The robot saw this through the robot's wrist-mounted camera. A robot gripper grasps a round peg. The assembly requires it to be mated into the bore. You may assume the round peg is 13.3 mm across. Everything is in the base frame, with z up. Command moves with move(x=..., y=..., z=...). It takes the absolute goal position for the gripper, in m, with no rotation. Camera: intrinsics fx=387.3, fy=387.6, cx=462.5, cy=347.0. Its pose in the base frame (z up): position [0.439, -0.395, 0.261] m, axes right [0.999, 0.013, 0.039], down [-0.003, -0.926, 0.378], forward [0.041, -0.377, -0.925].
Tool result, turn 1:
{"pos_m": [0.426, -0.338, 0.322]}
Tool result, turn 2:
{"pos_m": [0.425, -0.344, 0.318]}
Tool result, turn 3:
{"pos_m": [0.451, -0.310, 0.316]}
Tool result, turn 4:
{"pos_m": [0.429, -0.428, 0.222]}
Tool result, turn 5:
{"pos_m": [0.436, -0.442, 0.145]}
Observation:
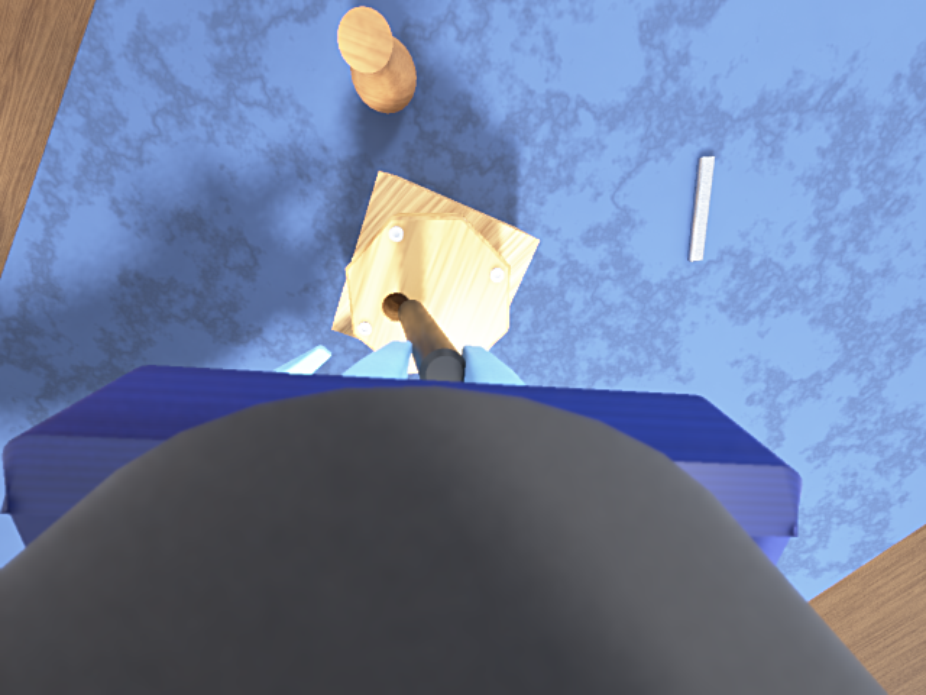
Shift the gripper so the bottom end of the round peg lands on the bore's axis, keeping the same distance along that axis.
move(x=0.428, y=-0.441, z=0.145)

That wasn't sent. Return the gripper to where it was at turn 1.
move(x=0.426, y=-0.338, z=0.322)

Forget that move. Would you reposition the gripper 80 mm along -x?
move(x=0.356, y=-0.442, z=0.145)
